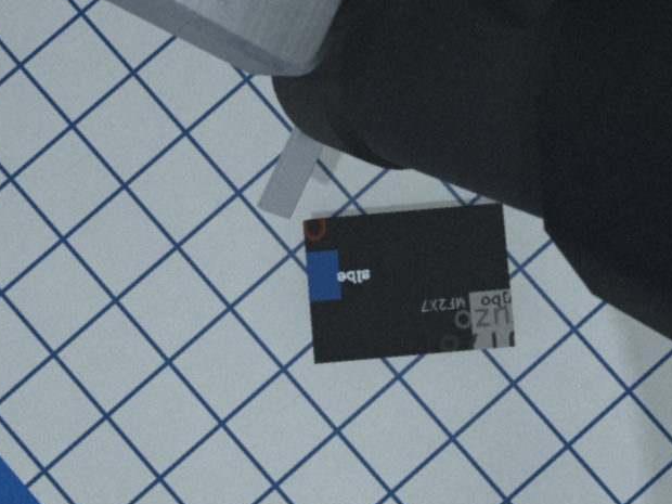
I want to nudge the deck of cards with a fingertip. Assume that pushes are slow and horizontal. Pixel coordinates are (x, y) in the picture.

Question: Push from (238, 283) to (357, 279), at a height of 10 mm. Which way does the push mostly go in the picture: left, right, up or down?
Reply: right

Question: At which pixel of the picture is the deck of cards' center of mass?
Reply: (409, 280)

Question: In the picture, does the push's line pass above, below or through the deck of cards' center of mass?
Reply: Through it

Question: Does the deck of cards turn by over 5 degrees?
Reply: No.
